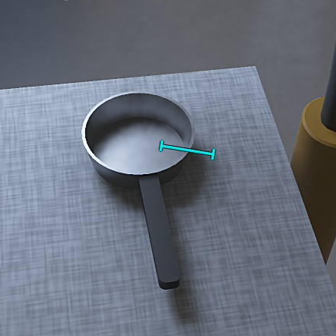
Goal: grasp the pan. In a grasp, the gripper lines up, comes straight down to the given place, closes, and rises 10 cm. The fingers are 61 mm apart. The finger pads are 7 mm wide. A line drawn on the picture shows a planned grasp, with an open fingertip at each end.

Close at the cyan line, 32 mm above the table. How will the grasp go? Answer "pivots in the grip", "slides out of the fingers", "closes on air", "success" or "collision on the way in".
pivots in the grip
